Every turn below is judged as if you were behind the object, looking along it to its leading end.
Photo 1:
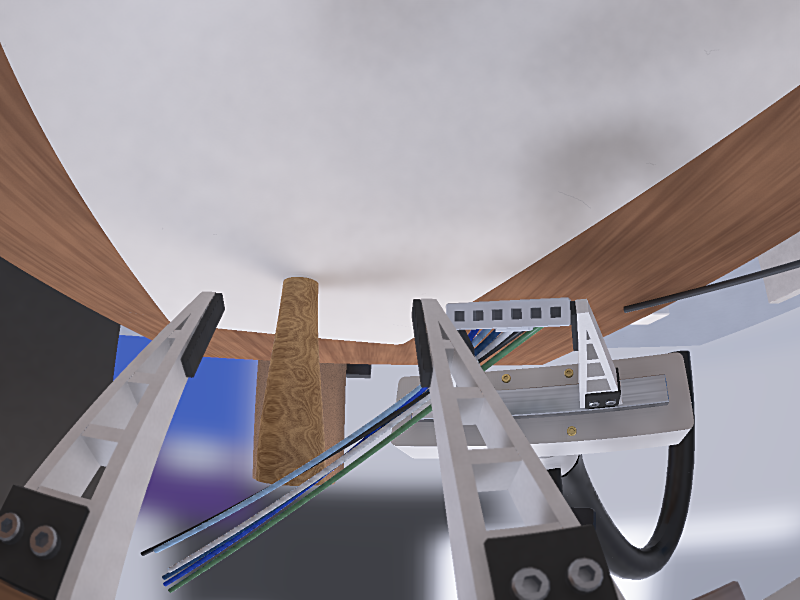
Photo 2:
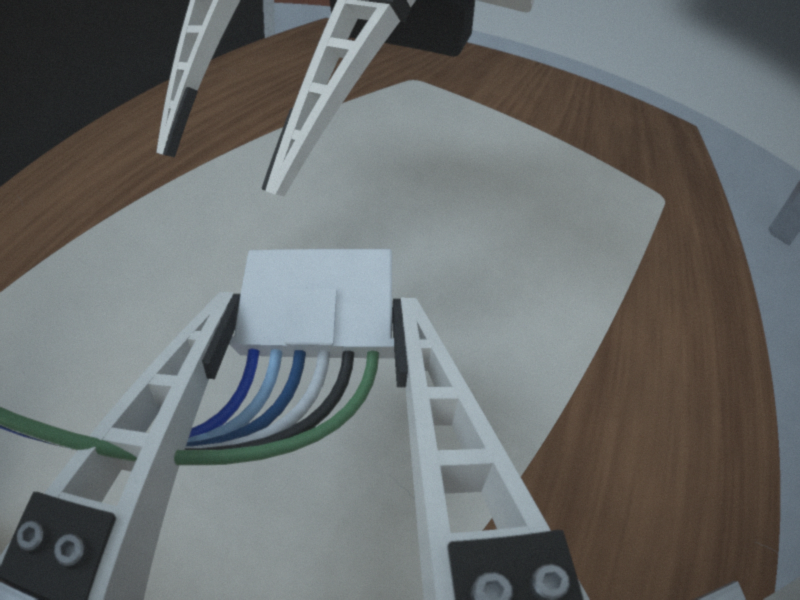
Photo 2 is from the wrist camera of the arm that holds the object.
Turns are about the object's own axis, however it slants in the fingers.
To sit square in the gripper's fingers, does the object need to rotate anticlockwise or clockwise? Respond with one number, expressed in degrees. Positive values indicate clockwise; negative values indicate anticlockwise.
+3.8
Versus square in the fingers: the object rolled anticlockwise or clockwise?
anticlockwise
